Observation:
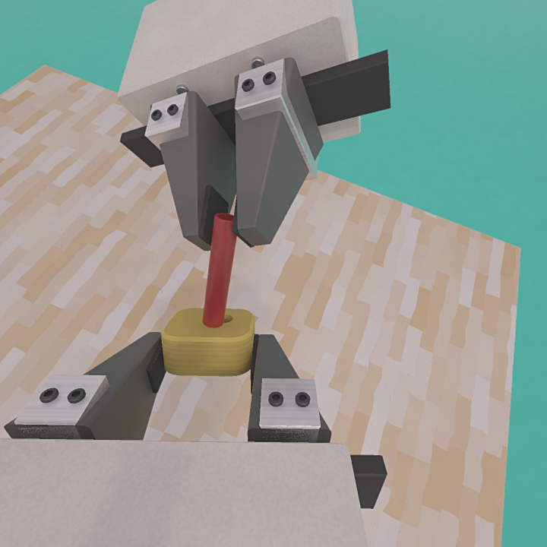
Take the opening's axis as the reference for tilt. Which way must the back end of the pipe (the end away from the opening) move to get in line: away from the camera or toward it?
Away from the camera

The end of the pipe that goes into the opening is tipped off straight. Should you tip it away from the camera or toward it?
toward

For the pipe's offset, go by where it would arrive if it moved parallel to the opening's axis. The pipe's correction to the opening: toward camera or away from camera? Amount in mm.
Away from camera, 5.8 mm.

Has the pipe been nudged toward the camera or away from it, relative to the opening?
Toward it

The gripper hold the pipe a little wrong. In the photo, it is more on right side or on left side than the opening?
Left side

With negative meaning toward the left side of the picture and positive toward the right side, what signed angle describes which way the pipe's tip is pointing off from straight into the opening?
-8°
